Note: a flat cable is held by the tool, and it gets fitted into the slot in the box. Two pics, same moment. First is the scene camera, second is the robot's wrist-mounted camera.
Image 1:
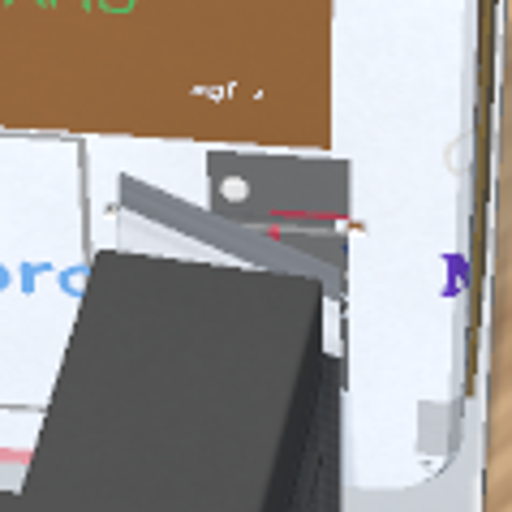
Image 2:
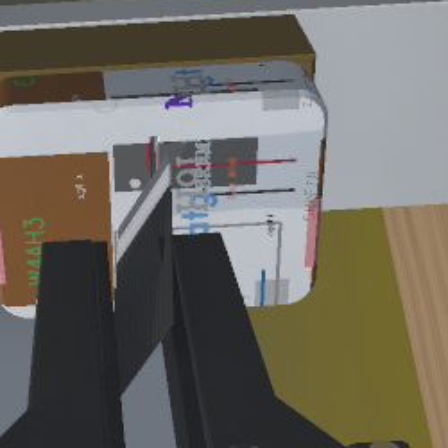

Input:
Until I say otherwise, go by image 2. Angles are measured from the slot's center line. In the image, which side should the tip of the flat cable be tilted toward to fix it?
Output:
Left

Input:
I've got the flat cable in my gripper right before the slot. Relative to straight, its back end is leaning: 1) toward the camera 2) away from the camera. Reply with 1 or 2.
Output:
1

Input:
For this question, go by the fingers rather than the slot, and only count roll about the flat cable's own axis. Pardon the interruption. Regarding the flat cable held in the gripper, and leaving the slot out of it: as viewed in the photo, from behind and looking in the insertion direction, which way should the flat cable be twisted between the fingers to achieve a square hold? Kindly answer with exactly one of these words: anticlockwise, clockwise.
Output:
anticlockwise

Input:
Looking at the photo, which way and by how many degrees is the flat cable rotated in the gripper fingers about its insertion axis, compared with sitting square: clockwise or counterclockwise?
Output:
clockwise, 30°

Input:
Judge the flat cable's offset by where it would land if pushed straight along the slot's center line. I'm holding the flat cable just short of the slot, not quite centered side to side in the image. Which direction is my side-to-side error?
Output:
Leftward.

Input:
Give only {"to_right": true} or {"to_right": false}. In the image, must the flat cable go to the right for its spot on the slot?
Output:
{"to_right": true}

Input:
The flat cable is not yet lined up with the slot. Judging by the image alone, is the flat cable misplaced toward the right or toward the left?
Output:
Toward the left

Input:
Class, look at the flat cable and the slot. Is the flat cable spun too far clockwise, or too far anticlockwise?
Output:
clockwise

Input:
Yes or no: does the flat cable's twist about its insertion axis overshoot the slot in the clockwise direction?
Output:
Yes

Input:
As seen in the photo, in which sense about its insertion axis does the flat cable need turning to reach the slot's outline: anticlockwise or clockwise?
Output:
anticlockwise
